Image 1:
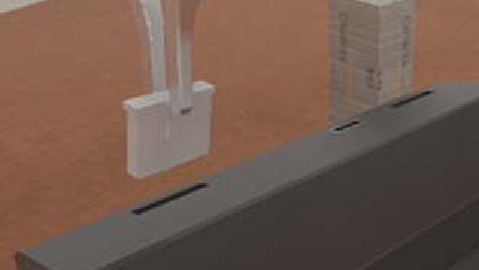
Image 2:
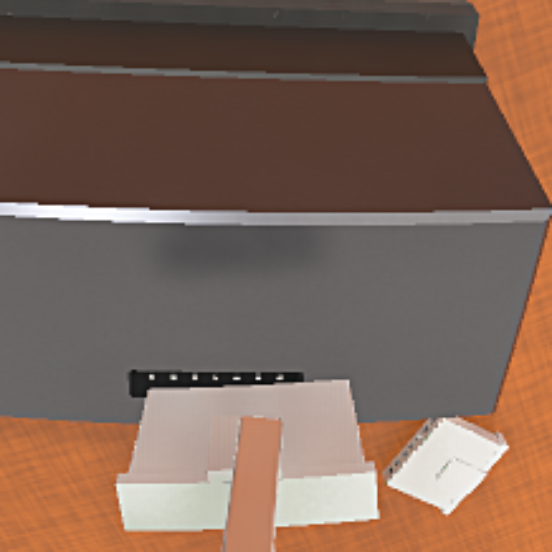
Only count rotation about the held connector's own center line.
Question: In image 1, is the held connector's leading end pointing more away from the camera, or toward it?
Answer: Away
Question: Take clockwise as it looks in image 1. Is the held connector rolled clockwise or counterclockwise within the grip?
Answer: Counterclockwise
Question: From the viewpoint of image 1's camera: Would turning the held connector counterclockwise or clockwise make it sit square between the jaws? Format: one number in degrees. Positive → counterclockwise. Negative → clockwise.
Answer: -7
